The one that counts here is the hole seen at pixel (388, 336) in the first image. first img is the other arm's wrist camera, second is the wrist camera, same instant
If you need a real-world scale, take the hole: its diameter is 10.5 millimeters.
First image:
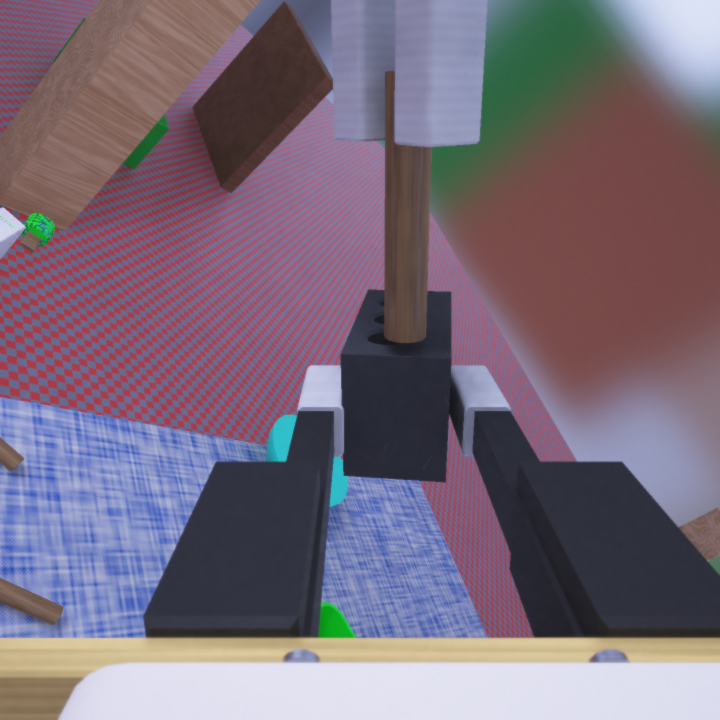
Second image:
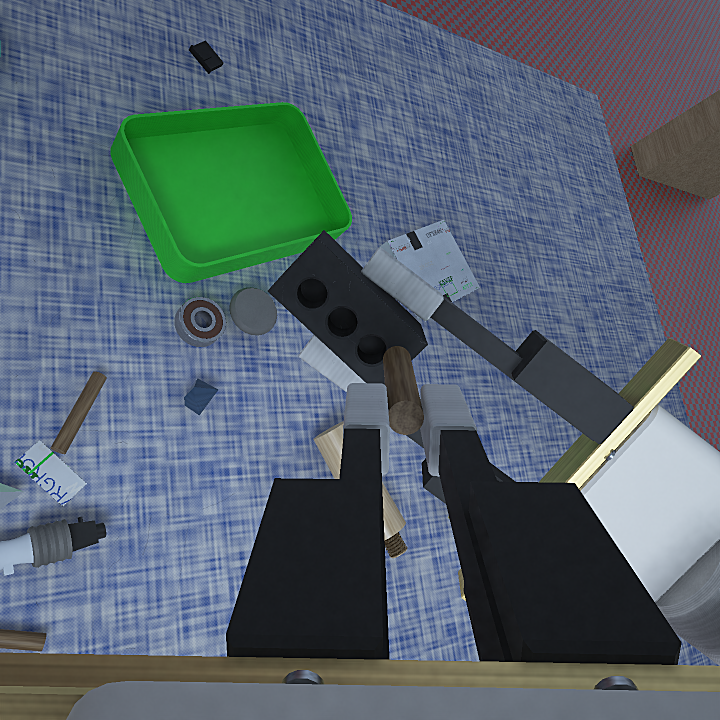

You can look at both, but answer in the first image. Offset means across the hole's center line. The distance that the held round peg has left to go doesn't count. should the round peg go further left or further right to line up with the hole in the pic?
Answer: further left
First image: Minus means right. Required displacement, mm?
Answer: 4 mm
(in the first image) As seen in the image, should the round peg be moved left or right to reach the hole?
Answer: Left
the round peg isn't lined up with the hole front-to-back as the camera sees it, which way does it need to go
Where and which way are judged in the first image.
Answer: back, away from the camera
